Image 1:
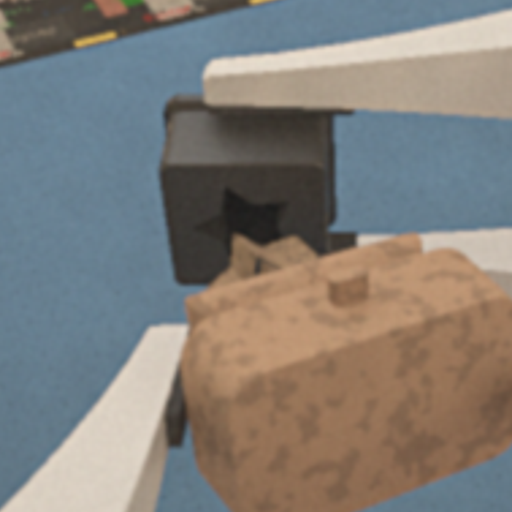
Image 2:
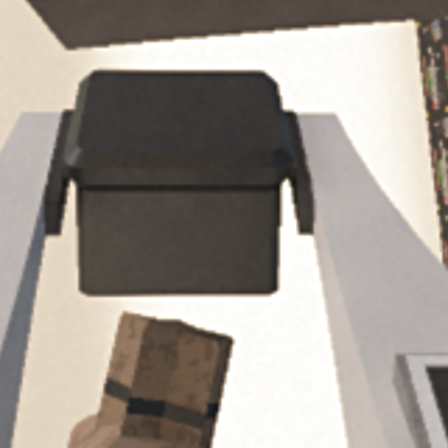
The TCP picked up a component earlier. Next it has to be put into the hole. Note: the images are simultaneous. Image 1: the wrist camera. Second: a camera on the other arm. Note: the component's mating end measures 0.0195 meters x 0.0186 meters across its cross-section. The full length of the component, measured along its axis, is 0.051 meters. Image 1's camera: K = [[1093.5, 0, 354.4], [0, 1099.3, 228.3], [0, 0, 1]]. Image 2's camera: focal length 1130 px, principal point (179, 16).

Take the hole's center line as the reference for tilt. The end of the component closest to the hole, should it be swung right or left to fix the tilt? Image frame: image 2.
It should be swung left.
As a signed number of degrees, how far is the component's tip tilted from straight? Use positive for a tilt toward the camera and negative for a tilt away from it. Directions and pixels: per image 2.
-27°
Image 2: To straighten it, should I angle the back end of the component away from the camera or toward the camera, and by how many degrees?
Away from the camera, 27 degrees
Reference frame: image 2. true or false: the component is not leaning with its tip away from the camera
false
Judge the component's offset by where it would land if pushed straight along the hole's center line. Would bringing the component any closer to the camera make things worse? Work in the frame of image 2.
Yes
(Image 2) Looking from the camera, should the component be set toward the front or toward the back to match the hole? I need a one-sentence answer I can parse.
It should be set toward the back.
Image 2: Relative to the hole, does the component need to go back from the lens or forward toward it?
Back from the lens, 2.5 mm.
